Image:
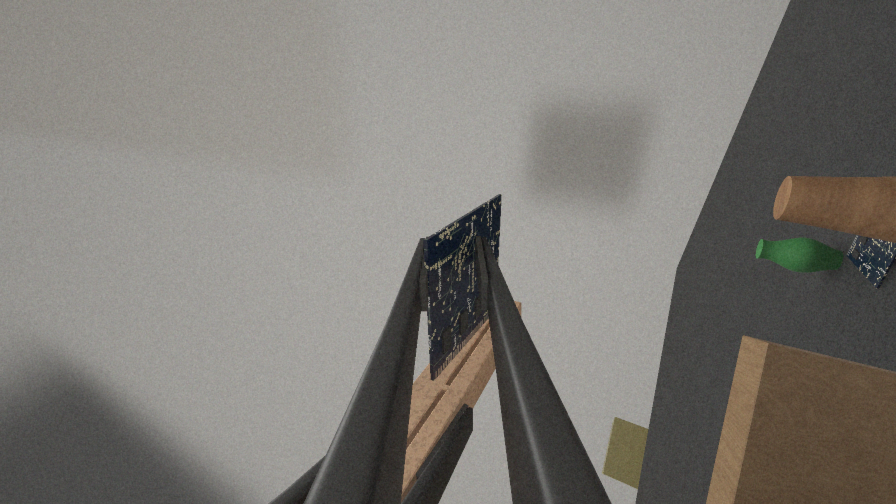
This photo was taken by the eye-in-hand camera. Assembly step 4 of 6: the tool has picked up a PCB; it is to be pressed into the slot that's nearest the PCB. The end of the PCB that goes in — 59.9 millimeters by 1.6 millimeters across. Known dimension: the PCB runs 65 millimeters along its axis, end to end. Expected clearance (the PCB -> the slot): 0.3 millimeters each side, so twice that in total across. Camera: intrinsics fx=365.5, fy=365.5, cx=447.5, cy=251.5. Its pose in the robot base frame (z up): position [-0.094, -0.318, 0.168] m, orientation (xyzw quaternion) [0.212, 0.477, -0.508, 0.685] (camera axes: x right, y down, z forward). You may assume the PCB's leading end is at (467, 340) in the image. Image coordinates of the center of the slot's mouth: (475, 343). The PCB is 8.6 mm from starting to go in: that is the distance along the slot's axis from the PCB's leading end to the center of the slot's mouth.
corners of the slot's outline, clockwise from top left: (495, 312), (498, 313), (450, 384), (445, 383)
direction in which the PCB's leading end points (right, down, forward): [0.02, 0.90, 0.44]
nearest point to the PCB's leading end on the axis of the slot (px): (474, 329)
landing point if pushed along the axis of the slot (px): (468, 354)
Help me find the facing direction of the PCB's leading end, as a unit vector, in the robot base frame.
[1.00, 0.00, 0.01]
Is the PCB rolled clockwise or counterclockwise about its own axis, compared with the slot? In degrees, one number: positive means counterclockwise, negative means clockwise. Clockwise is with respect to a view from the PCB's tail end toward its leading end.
-4
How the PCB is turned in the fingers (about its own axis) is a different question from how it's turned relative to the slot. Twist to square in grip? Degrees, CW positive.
-32°
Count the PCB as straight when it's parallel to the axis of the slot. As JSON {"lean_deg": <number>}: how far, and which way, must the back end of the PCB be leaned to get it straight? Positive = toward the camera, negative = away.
{"lean_deg": -2}
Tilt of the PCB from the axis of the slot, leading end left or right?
left
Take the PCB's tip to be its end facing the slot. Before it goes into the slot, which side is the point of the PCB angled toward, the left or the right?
It's angled toward the left.
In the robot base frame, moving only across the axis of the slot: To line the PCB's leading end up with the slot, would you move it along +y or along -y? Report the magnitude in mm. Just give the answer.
9 mm -y
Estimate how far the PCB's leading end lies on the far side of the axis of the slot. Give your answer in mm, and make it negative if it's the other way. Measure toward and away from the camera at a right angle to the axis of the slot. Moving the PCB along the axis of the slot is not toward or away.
-8
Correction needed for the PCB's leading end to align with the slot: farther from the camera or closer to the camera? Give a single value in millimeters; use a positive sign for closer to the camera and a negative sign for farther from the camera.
-8
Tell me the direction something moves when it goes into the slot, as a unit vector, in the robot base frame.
[1.00, 0.00, -0.05]
